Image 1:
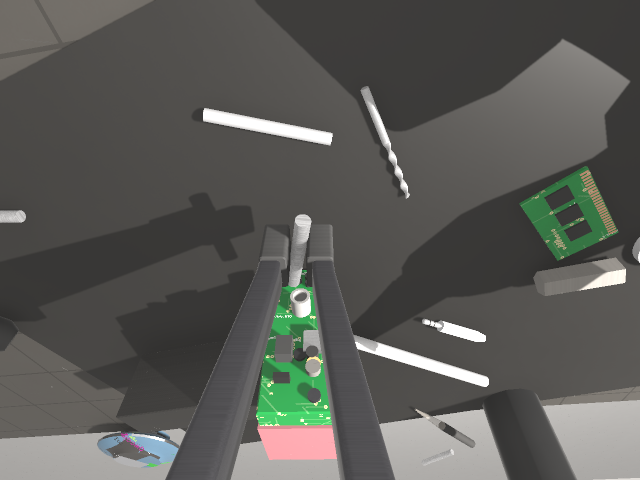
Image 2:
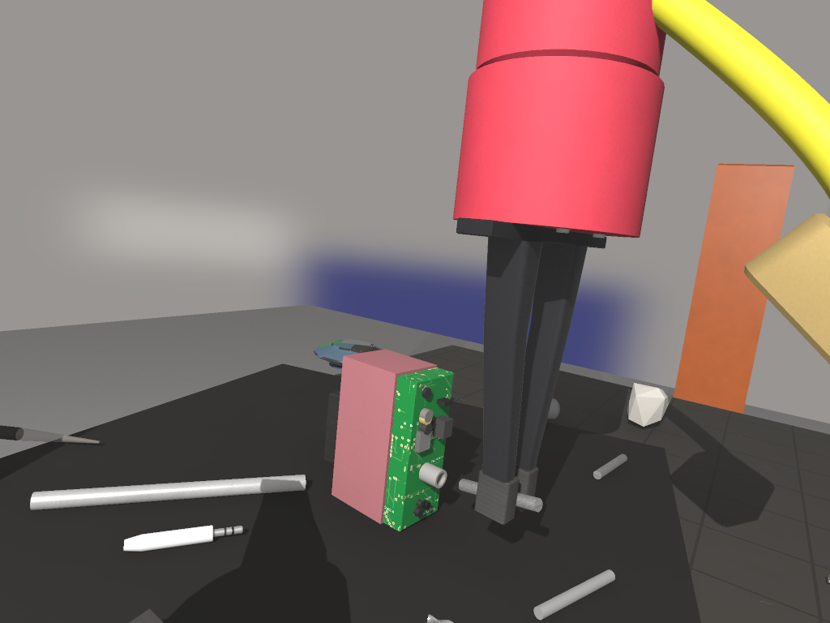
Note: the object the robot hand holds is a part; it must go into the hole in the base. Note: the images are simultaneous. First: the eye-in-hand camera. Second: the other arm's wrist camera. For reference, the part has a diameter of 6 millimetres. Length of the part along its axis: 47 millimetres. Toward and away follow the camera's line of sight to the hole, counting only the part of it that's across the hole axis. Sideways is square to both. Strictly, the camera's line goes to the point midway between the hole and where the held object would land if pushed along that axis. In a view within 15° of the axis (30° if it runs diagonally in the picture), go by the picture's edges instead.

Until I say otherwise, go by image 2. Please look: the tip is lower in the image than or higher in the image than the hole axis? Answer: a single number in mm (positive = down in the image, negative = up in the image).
-2.2
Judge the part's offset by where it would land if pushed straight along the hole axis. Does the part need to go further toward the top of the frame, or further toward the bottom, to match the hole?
Further toward the bottom
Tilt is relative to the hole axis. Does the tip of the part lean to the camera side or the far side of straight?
It leans to the far side, by 16°.
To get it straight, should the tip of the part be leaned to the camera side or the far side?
Lean it 16° to the camera side.
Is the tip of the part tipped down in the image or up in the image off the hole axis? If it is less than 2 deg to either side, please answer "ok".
down
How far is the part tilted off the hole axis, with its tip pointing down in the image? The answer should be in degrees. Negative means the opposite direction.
7
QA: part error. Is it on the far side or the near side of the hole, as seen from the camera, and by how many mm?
Far side, 1.4 mm
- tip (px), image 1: (293, 281)
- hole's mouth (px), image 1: (300, 295)
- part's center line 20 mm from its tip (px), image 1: (296, 259)
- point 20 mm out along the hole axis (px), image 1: (297, 267)
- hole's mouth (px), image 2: (441, 479)
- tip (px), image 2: (462, 484)
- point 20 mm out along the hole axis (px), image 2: (472, 494)
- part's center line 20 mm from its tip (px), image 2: (492, 492)
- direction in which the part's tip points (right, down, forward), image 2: [-0.64, 0.06, 0.77]
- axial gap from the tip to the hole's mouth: 12.0 mm
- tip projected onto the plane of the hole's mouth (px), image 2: (444, 475)
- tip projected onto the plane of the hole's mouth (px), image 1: (295, 297)
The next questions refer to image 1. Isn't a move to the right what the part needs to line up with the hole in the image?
Yes
